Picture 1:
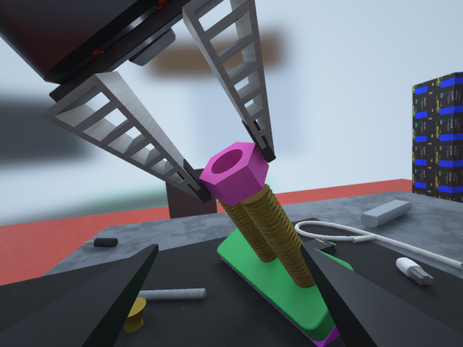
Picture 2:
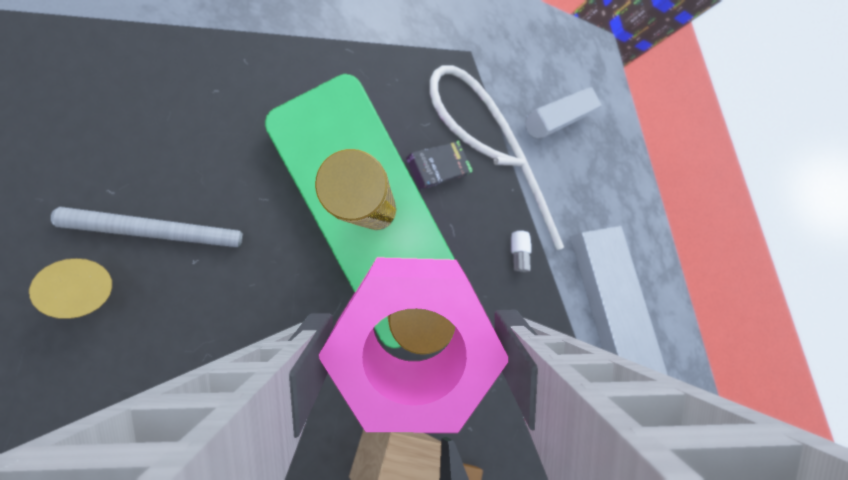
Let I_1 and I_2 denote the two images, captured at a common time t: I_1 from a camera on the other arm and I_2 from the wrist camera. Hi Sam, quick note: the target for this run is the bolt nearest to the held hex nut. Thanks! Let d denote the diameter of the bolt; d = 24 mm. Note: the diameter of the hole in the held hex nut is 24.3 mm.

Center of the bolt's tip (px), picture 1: (253, 192)
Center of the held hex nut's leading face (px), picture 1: (241, 182)
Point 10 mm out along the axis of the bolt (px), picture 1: (246, 182)
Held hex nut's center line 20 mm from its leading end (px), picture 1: (226, 161)
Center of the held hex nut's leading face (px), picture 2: (414, 323)
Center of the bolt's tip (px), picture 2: (424, 319)
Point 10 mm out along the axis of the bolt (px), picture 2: (425, 327)
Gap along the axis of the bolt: 10.9 mm
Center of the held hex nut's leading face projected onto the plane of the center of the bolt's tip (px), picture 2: (413, 314)
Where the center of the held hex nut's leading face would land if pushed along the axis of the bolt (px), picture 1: (249, 194)
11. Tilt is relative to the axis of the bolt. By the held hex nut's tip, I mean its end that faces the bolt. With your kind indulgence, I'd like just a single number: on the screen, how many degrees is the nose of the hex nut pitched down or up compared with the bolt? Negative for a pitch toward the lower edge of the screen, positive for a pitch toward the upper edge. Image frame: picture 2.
+9°
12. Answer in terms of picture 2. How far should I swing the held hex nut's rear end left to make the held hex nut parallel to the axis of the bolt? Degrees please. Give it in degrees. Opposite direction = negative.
-1
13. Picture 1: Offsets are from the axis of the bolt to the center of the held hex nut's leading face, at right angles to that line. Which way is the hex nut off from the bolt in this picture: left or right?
left
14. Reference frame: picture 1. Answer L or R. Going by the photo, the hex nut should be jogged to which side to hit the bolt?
R
